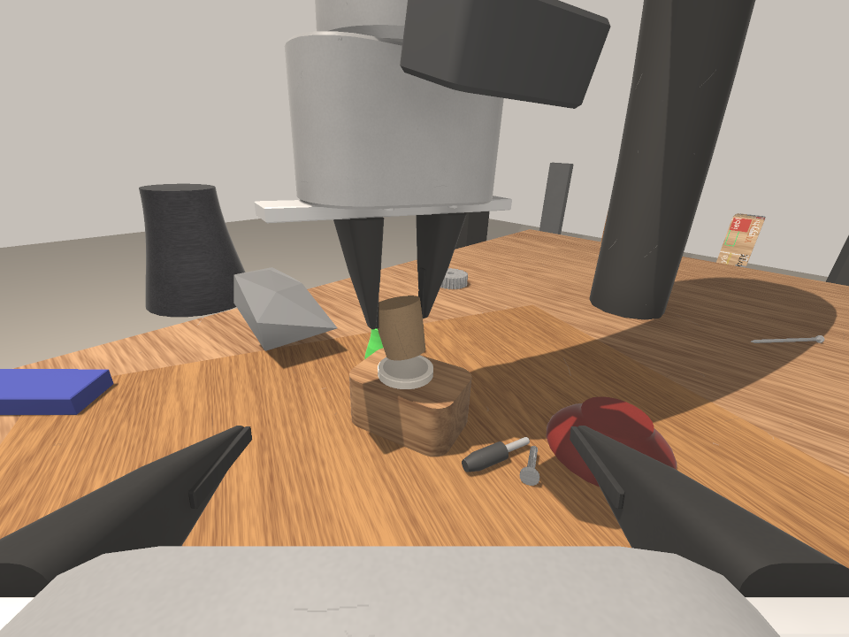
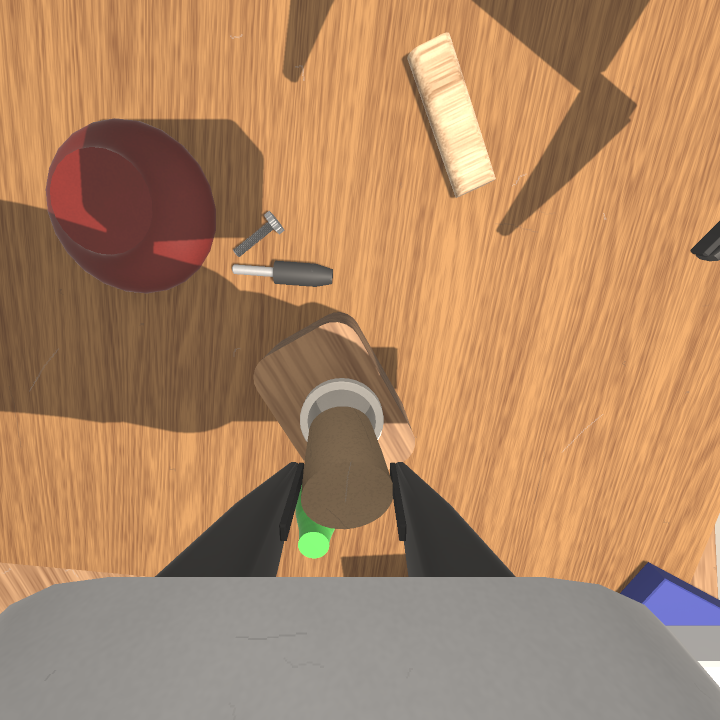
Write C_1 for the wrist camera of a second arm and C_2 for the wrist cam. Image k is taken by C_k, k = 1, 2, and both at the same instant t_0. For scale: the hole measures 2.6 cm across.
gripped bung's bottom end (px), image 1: (405, 352)
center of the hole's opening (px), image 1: (405, 366)
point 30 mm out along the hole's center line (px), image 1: (406, 318)
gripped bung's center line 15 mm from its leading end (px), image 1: (400, 327)
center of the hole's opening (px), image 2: (341, 421)
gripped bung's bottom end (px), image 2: (340, 432)
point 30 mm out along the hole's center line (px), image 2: (338, 462)
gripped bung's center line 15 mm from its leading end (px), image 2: (344, 462)
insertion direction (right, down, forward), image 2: [-0.01, -0.24, 0.97]
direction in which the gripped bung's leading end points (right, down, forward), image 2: [-0.12, -0.46, 0.88]
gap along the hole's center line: 0.009 m
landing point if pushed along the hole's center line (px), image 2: (341, 421)
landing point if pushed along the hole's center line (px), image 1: (405, 366)
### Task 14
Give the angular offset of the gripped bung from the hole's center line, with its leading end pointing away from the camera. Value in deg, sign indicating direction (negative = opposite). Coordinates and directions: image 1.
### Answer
-8
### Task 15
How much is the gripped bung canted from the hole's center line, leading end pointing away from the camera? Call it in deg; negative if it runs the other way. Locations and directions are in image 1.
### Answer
-8
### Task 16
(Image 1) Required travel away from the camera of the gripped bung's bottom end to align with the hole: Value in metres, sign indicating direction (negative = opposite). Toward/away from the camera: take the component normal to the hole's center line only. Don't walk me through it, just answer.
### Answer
0.000
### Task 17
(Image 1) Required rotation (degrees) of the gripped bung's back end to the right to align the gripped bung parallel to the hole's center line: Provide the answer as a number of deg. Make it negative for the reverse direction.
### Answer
12
